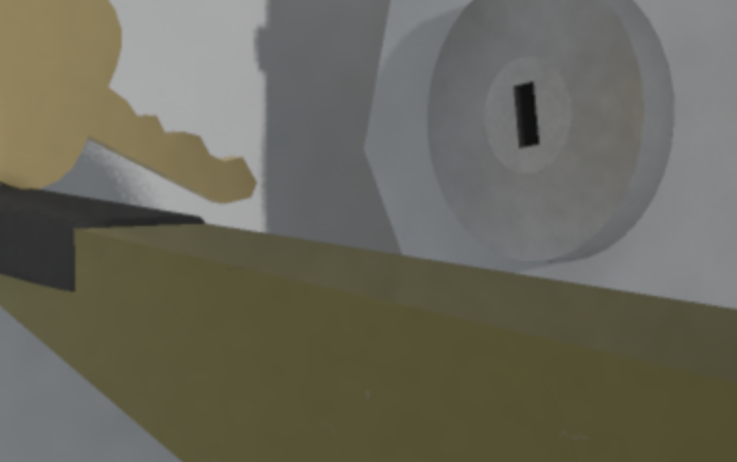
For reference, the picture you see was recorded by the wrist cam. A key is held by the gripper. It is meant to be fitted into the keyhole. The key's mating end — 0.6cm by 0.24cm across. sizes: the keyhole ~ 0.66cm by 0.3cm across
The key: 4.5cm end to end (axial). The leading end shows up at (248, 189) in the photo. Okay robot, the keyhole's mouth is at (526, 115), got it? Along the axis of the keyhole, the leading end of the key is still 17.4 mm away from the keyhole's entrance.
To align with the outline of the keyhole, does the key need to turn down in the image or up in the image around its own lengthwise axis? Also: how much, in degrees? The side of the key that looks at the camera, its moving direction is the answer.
11 degrees up
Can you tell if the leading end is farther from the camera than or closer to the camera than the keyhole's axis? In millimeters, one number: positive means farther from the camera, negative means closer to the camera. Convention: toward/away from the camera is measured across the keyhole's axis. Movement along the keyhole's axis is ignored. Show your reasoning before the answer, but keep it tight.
Leading end at (248, 189), keyhole at (526, 115)
Gap along the axis ≈ 17.4 mm
Pushed straight in, it lands at (376, 192)
Its miss has a component of 147.0 px farther from the camera
Scale that way ≈ 6.37 px/mm
Offset = 147.0 / 6.37 = 23.1 mm
So: 23.1
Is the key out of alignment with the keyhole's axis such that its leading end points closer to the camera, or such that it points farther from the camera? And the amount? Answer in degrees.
1 degree farther
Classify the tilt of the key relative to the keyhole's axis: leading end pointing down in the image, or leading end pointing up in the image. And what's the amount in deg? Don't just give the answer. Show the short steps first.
Leading end at (248, 189)
30 mm back along its center line: (31, 77)
If it were straight, that would be at (5, 183)
The difference has a component of 107.0 px up in the image
At about 9.47 px/mm, that's 107.0 / 9.47 = 11.3 mm
Its rear end leans asin(11.3 / 30) = 22° that way, so its leading end points down in the image
So: 22 degrees down
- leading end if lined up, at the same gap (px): (386, 108)
